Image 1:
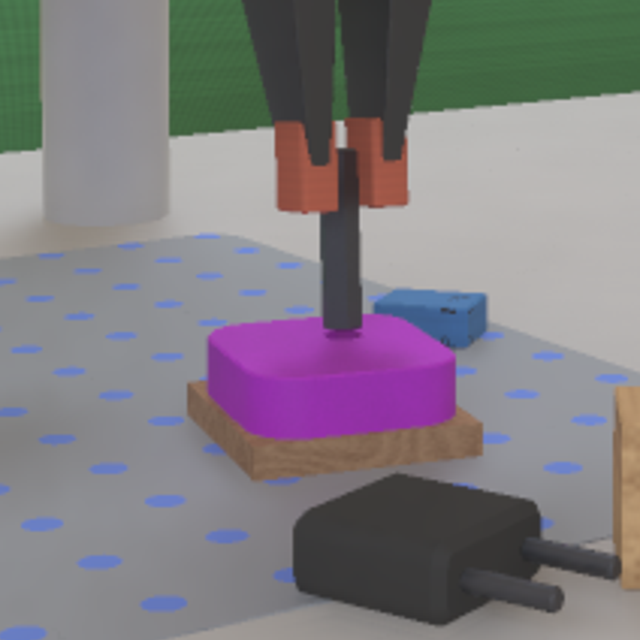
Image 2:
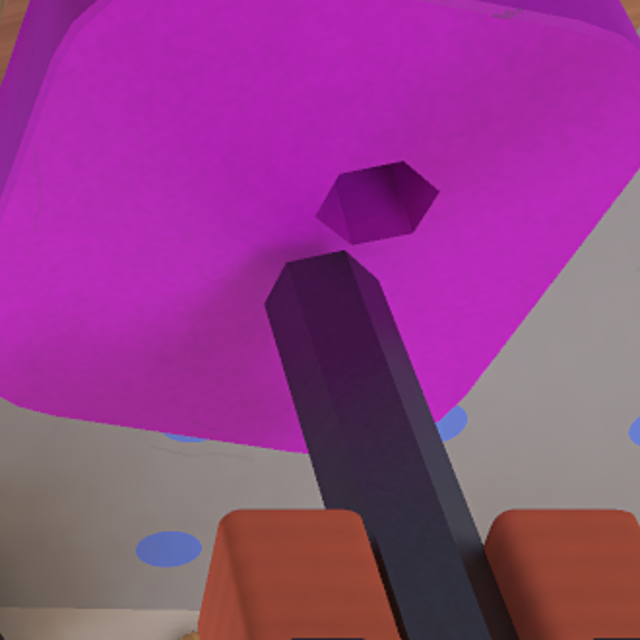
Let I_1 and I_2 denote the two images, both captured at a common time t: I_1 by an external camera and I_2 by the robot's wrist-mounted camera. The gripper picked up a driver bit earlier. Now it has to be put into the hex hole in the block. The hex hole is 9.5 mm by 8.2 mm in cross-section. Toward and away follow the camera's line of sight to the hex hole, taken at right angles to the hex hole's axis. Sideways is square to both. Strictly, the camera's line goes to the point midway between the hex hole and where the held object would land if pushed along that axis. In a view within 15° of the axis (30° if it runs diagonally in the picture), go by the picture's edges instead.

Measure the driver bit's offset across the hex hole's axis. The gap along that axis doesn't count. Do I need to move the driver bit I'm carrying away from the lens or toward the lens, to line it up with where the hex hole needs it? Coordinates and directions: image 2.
I need to move it toward the lens.

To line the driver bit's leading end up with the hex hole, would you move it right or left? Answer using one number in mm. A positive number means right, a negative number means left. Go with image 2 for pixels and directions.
5.8

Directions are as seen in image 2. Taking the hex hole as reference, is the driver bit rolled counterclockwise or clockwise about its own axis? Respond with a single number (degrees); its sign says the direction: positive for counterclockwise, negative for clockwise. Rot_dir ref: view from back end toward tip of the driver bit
-2.0

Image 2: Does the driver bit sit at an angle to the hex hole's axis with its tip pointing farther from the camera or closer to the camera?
Farther

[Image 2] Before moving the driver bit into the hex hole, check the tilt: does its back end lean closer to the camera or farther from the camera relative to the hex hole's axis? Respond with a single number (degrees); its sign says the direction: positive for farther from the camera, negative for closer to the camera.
-4.9

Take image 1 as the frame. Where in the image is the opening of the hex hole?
(343, 335)

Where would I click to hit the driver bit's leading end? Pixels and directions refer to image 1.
(342, 328)

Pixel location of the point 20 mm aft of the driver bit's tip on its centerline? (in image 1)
(340, 236)

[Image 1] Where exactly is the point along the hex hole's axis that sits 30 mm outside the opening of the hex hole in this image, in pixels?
(342, 200)

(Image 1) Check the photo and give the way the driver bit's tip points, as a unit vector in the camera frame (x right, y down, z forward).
[0.03, 1.00, -0.03]

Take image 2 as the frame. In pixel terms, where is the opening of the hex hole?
(376, 204)

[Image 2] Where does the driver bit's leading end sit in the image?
(319, 287)

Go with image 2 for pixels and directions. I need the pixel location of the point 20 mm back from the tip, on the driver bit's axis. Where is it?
(386, 480)

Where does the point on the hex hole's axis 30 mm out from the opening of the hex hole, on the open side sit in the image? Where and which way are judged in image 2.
(473, 534)

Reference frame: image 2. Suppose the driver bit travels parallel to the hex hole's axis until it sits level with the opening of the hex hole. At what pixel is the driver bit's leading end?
(312, 258)

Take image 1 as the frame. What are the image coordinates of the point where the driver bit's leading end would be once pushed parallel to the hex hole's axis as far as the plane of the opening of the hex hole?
(342, 343)

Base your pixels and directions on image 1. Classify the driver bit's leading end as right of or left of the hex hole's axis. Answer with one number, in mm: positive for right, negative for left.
-0.2
